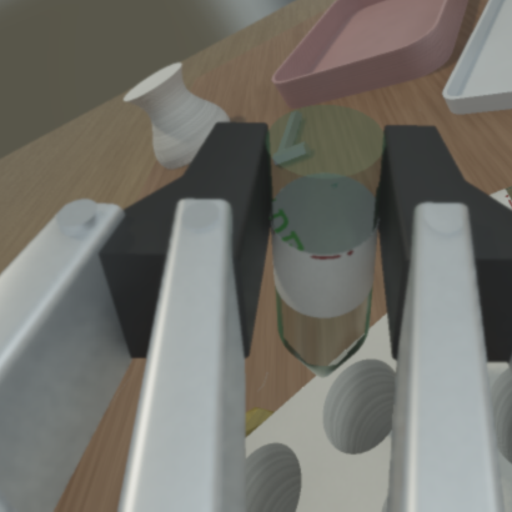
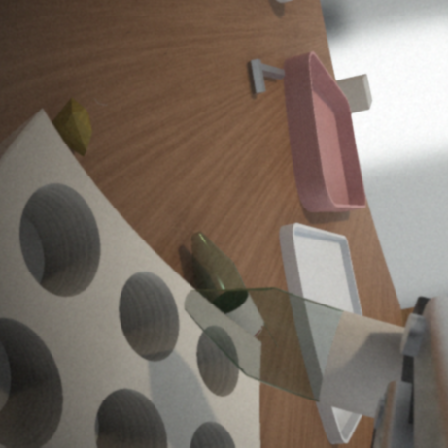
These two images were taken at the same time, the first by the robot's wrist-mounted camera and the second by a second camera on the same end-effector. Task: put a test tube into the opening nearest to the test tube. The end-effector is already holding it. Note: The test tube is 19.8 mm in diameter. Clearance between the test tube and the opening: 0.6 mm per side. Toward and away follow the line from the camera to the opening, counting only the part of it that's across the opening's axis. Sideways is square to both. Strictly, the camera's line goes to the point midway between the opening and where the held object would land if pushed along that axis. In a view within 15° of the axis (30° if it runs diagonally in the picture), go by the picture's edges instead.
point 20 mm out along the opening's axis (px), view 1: (322, 351)
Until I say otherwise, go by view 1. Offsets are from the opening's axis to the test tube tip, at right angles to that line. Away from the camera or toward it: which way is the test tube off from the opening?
away
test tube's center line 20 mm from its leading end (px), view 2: (271, 335)
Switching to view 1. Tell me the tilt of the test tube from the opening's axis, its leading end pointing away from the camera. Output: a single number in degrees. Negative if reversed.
22
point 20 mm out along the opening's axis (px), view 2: (212, 311)
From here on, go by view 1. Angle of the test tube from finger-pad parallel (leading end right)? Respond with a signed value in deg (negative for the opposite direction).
0
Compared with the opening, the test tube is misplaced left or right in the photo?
Left
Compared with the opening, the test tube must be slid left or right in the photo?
Right
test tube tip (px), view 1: (323, 366)
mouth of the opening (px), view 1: (361, 402)
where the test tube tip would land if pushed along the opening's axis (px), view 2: (147, 304)
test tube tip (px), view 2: (189, 300)
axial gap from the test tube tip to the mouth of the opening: 0.015 m
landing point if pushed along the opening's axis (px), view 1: (351, 403)
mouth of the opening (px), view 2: (151, 316)
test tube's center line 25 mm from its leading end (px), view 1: (323, 296)
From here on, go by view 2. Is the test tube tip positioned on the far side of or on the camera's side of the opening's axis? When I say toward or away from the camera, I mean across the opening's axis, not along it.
camera's side
